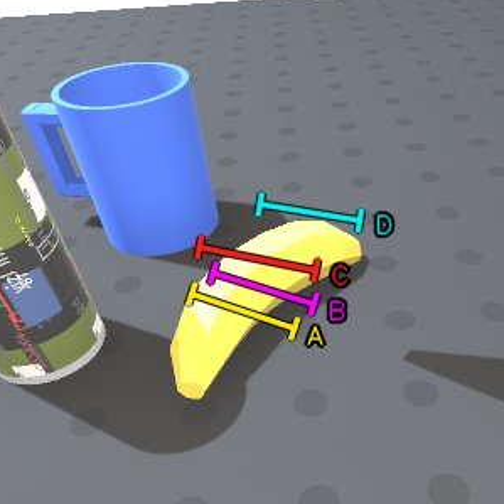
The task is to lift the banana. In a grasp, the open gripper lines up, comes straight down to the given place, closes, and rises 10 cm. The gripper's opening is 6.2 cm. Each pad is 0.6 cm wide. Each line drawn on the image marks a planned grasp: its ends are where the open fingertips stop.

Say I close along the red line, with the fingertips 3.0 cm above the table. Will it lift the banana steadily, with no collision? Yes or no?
No
